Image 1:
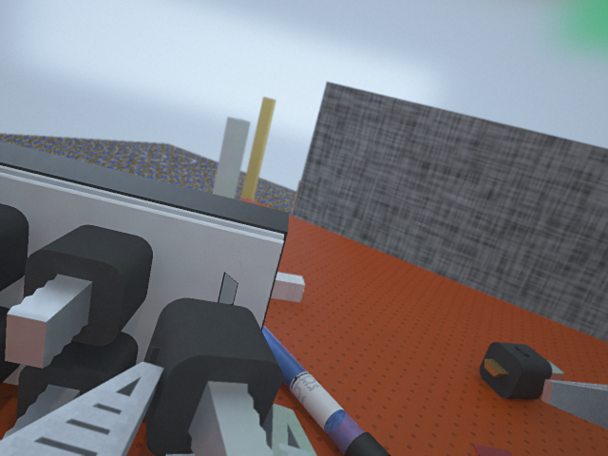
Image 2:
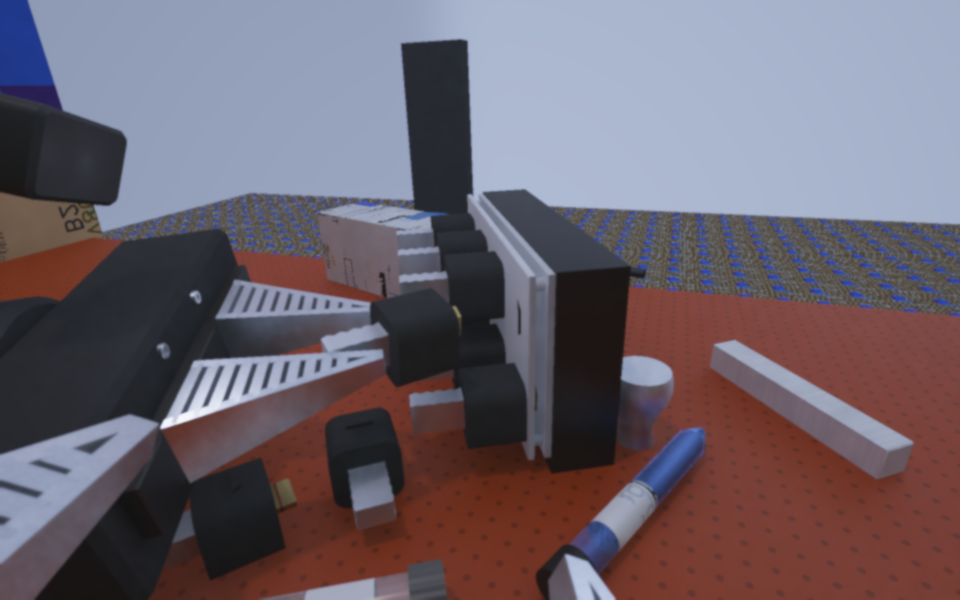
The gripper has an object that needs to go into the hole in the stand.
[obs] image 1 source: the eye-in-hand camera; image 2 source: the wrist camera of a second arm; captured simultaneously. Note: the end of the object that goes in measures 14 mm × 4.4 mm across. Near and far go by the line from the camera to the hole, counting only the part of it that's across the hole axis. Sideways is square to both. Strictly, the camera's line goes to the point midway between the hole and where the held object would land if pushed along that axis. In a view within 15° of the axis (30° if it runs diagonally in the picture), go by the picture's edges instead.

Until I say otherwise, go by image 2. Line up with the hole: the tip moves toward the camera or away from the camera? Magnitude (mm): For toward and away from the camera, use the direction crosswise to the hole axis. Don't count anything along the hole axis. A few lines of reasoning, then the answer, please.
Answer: Image 2: tip at [458, 323], hole at [519, 319]
Image 1: tip at [197, 329], hole at [227, 293]
Let g be the gap along the axis, d the offset away from image 2's camera, and s the offset downward in image 2
s ≈ -0.9 mm
In image 2 it looks 24.5 mm out along the axis: 0.98 g + 0.21 d = 24.5
In image 1 it looks -4.9 mm across the axis (right is positive): -0.85 d + 0.52 s = -4.9
Solving: g = 23.9 mm, d = 5.2 mm
Final answer: Toward, 5.2 mm

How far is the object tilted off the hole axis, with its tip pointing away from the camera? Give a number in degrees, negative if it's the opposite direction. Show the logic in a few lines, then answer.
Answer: If it were straight, the object would be seen about 85° from end-on
It's seen about 65° from end-on
Its rear end leans 85 - 65 = 20° toward the camera, so its tip points away from the camera
Final answer: +20

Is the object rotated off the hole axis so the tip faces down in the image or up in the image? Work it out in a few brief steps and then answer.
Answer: Tip at [458, 323]
30 mm back along its center line: [388, 343]
If it were straight, that would be at [382, 331]
The difference has a component of 12.5 px down in the image
At about 2.61 px/mm, that's 12.5 / 2.61 = 4.8 mm
Its rear end leans asin(4.8 / 30) = 9° that way, so its tip points up in the image
Final answer: Up

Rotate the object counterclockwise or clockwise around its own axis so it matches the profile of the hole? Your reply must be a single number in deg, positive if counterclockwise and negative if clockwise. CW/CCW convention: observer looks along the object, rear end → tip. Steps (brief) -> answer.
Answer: Across its tip, its midline runs from [457, 336] to [458, 309]
Matched to the hole, that would run from [459, 337] to [457, 309]
So it's rolled about 8° clockwise
Final answer: +8

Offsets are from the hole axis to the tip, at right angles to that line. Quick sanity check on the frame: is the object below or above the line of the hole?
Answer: Above

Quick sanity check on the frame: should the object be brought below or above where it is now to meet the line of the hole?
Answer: Below
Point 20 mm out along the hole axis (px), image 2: [469, 324]
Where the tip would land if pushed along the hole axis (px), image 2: [516, 317]
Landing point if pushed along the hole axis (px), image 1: [212, 293]

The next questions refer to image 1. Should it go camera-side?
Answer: Yes.

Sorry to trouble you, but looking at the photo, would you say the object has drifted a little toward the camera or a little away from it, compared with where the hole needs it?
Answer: away
